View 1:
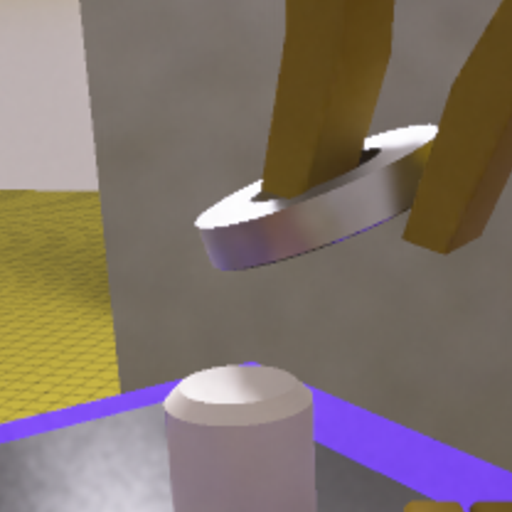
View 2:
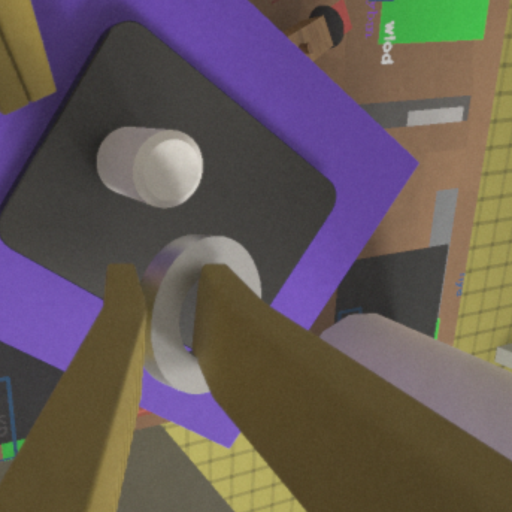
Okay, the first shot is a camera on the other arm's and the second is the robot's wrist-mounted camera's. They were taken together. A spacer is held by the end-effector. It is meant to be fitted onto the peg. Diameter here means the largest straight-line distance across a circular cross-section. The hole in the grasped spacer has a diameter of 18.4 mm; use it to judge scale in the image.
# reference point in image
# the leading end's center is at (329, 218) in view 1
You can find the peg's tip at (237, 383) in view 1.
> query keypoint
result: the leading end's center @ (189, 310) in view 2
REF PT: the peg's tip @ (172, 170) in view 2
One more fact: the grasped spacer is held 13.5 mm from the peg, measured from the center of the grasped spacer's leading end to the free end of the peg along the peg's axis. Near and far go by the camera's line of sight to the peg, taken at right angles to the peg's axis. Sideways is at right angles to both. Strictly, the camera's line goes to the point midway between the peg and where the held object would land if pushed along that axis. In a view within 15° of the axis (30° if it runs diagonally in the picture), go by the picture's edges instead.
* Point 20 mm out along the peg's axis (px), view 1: (227, 210)
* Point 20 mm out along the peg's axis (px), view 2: (220, 181)
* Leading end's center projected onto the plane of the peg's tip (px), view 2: (162, 291)
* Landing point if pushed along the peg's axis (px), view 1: (331, 317)
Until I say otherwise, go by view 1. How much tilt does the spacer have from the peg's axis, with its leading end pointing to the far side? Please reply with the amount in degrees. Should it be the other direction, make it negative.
-1
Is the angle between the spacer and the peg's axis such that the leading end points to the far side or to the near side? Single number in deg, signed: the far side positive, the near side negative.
-1
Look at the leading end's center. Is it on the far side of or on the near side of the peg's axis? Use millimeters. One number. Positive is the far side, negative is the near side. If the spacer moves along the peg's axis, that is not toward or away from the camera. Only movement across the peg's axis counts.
+26.0
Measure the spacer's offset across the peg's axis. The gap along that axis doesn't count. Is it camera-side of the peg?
No.
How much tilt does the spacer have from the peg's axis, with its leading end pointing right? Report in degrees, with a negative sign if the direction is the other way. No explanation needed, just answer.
+18
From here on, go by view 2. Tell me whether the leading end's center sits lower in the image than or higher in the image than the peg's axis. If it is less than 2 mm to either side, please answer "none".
Lower
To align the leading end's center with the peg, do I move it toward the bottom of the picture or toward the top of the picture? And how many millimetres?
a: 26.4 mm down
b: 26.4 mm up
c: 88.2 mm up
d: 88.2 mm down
b
